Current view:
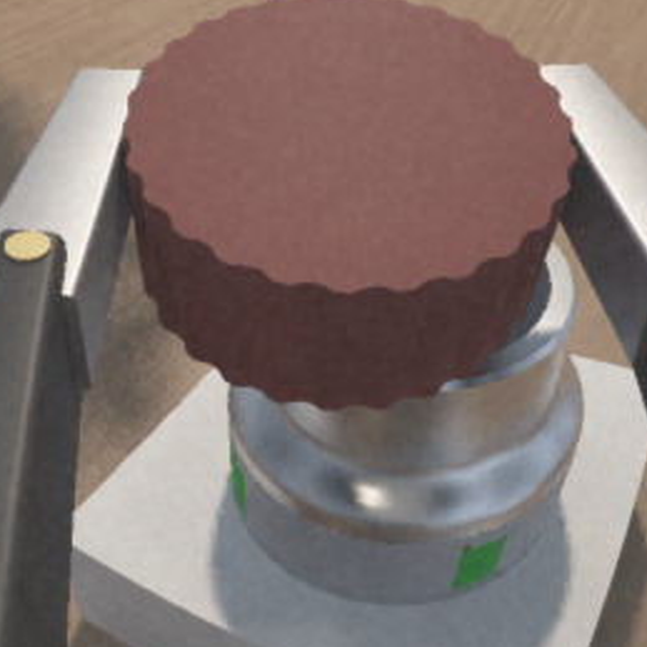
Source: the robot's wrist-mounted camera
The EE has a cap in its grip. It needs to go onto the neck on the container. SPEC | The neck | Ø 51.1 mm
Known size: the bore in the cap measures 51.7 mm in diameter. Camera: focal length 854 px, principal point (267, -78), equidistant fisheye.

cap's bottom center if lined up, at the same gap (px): (433, 203)
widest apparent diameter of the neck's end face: 299 px
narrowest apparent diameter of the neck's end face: 189 px
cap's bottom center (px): (339, 241)

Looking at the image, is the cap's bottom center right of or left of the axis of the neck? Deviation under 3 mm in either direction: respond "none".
left

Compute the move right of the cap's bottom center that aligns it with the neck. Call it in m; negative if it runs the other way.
0.0134
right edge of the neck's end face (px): (571, 278)

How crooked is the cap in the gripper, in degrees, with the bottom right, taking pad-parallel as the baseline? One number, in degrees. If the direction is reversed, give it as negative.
-1
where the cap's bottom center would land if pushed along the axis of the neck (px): (335, 312)

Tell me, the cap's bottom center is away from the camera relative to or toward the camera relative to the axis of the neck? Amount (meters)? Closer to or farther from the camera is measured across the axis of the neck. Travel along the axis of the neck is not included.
toward, 0.0112 m
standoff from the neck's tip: 0.0142 m

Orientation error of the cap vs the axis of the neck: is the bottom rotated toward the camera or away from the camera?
away

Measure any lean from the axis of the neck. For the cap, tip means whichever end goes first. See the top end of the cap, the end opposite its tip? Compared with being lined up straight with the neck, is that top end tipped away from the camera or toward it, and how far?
Toward the camera, 10 degrees.

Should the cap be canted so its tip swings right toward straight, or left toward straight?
Right
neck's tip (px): (424, 272)
